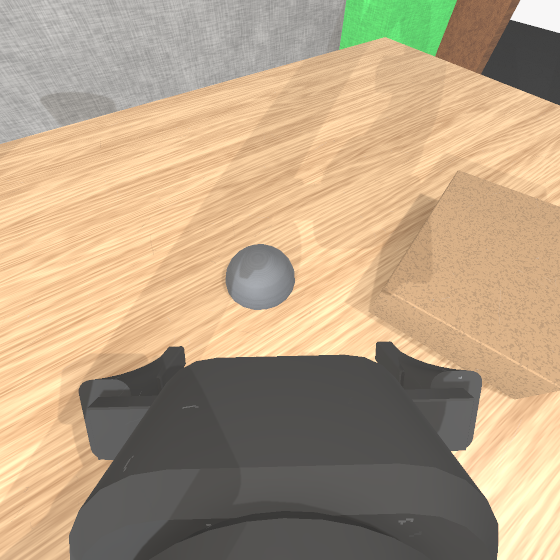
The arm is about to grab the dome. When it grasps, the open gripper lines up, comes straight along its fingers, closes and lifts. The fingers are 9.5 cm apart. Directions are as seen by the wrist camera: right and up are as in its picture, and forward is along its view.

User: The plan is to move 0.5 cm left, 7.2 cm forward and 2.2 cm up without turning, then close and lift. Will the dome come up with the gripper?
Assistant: No
